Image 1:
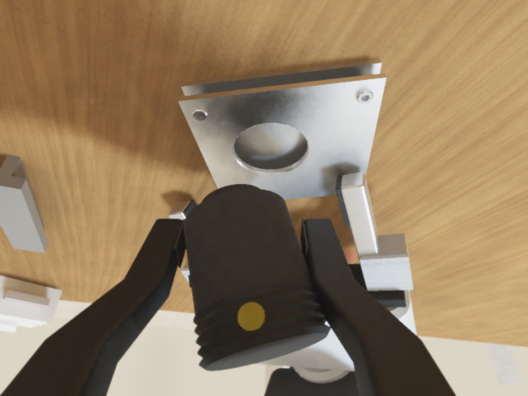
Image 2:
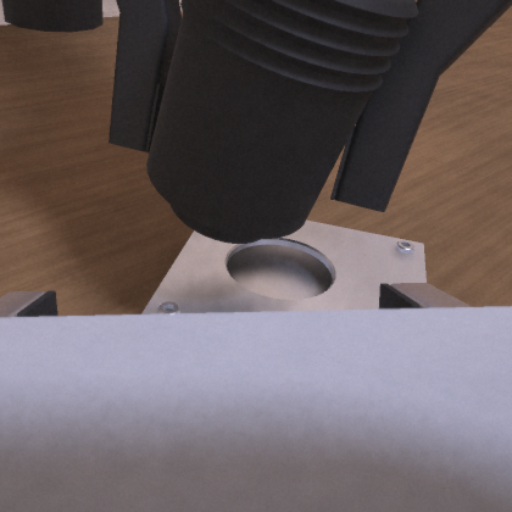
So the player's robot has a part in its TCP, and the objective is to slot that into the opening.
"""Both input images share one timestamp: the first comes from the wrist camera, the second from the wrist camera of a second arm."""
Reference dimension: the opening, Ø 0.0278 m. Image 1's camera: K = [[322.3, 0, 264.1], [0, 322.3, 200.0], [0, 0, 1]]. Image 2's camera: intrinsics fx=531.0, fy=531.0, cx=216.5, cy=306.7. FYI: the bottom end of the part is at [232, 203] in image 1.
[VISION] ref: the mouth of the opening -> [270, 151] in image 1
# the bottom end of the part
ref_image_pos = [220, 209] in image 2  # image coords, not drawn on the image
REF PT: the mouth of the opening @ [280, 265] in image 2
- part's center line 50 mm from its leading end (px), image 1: [265, 345]
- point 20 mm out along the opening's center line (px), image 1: [271, 195]
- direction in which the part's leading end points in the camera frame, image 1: [-0.24, -0.82, 0.52]
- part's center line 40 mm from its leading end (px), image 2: [286, 31]
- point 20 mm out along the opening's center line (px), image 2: [293, 195]
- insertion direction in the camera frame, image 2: [-0.08, 0.78, 0.62]
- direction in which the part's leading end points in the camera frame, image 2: [-0.30, 0.68, 0.67]
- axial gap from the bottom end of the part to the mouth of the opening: 16.9 mm
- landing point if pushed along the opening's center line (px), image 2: [214, 269]
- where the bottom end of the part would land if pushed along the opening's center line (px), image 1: [235, 168]
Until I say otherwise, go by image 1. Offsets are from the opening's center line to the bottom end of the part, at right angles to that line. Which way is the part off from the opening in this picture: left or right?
left
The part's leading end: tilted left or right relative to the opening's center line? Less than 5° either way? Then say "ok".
left
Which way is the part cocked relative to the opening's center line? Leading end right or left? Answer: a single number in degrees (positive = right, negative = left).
-14.1
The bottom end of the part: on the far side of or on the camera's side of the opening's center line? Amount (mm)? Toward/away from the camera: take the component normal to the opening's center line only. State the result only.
far side, 10.8 mm
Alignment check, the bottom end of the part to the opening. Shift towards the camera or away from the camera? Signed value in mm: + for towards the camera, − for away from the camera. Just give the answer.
10.8
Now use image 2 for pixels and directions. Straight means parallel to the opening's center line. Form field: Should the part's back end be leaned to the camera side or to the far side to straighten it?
The back end should be leaned 4.1° to the far side.
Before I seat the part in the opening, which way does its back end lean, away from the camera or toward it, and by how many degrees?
Toward the camera, by 4.1 degrees.
